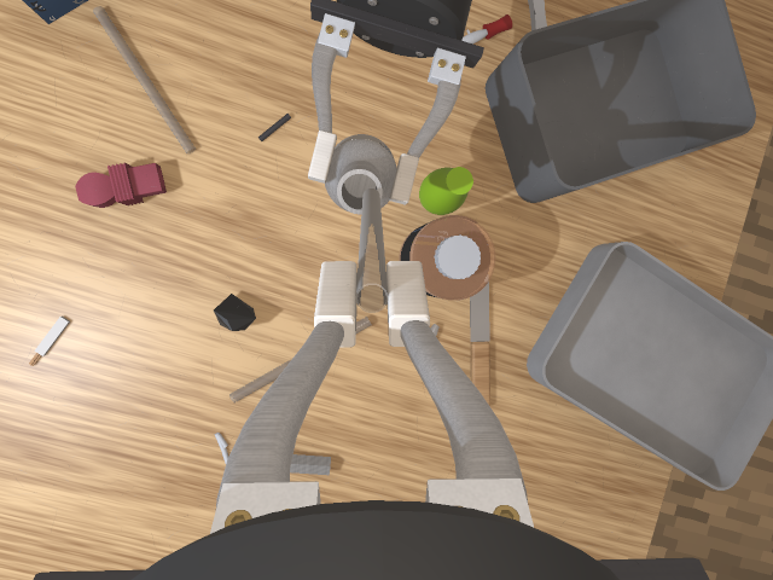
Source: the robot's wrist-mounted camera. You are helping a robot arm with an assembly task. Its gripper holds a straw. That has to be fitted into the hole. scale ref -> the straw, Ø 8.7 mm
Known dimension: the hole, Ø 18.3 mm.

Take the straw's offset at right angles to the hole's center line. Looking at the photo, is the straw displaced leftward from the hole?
No
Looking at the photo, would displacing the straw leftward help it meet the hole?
Yes
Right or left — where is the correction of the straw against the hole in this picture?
Left
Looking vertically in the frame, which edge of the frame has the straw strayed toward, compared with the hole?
The bottom edge
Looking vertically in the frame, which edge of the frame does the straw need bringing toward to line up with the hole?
The top edge
